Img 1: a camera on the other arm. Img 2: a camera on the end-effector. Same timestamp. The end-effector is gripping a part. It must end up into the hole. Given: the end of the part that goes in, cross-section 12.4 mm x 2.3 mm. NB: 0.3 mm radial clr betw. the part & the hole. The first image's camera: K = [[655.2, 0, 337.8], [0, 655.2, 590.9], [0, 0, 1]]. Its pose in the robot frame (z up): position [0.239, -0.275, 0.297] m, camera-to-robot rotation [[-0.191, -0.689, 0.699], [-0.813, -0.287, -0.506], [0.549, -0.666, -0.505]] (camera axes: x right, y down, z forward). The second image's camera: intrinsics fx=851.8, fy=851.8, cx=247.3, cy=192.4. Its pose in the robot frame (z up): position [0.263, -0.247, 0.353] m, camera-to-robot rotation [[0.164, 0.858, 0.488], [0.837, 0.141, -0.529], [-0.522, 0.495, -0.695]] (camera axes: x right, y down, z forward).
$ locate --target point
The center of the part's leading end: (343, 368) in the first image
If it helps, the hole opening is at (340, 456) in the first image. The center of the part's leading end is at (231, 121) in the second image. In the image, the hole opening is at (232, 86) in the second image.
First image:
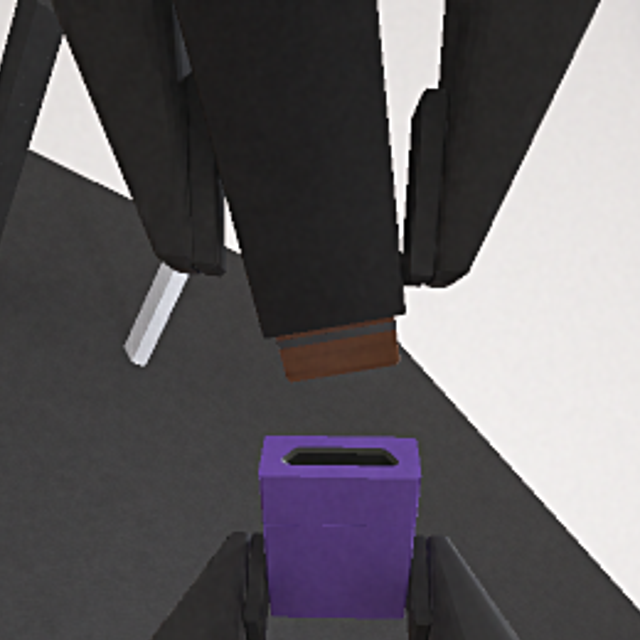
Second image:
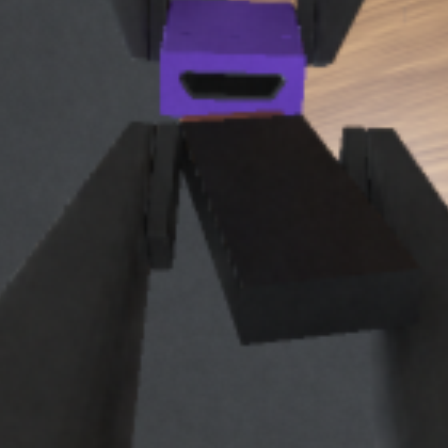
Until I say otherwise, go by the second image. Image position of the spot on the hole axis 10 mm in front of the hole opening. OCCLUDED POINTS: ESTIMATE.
(232, 117)
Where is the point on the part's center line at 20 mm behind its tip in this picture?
(268, 189)
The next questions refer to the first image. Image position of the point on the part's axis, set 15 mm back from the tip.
(317, 222)
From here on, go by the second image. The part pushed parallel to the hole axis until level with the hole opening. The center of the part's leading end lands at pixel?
(231, 85)
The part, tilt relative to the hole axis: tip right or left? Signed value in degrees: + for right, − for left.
-10
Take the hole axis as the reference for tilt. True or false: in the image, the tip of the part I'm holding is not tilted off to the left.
False
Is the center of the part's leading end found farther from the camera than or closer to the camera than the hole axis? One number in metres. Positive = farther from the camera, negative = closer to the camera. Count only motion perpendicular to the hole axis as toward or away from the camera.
-0.0001
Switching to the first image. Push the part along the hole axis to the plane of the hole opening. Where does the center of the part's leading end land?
(341, 456)
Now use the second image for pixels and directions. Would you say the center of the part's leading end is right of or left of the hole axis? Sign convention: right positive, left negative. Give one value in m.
-0.0001
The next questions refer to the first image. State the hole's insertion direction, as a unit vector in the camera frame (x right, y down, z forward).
[-0.01, 0.71, 0.70]
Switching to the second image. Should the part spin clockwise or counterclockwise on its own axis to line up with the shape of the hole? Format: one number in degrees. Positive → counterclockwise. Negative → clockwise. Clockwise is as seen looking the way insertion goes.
-2
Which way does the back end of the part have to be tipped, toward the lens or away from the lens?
Away from the lens
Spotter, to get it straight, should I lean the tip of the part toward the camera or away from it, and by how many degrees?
Toward the camera, 4°
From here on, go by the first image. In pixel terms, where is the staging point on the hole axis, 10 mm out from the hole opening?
(341, 378)
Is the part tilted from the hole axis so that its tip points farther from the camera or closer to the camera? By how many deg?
4° farther
